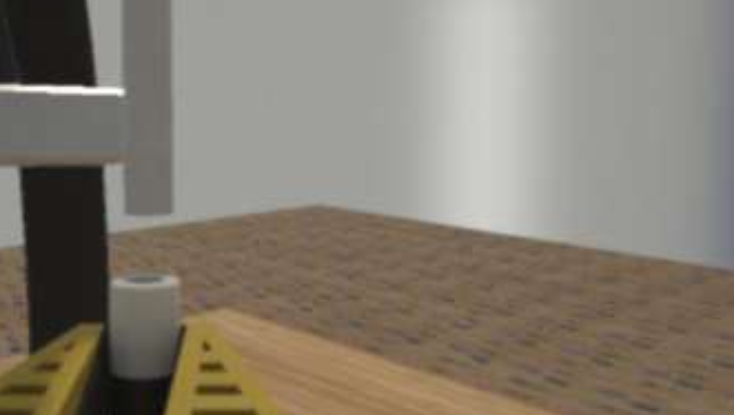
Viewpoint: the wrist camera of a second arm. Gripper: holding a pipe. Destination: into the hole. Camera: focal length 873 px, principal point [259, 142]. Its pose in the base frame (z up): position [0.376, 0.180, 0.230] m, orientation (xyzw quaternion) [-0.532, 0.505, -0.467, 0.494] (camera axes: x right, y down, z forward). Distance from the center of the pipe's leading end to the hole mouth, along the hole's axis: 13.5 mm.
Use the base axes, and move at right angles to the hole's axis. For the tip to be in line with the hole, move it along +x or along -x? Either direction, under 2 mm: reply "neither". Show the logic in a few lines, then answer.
Move right ≈ -0.6 mm, along [0.18, -0.98, -0.01]
Move to the far side ≈ 26.4 mm, along [0.98, 0.18, -0.05]
x: -0.6 × 0.18 + 26.4 × 0.98 = 25.8 mm
Final answer: +x

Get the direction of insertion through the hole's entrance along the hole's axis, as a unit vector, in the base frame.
[-0.05, 0.00, -1.00]

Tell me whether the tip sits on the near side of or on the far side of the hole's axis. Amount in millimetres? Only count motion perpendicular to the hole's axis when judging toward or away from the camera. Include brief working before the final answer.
Tip at [148, 213], hole at [144, 280]
Gap along the axis ≈ 13.5 mm
Pushed straight in, it lands at [149, 317]
Its miss has a component of 36.9 px to the near side
Scale that way ≈ 1.4 px/mm
Offset = 36.9 / 1.4 = 26.4 mm
Final answer: Near side, 26.4 mm

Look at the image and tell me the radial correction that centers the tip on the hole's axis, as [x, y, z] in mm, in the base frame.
[25.8, 5.4, -1.3]

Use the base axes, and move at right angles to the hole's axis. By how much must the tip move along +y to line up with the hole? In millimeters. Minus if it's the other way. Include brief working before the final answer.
Move right ≈ -0.6 mm, along [0.18, -0.98, -0.01]
Move to the far side ≈ 26.4 mm, along [0.98, 0.18, -0.05]
y: -0.6 × -0.98 + 26.4 × 0.18 = 5.3 mm
Final answer: 5.3

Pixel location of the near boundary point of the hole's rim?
[144, 283]

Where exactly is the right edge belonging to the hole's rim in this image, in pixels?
[165, 279]

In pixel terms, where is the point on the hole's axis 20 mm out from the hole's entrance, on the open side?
[144, 155]

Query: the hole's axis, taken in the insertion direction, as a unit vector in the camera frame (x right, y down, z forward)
[0.00, 1.00, 0.03]

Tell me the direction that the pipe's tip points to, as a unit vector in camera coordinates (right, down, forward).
[0.01, 1.00, 0.01]

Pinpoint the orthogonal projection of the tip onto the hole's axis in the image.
[144, 195]
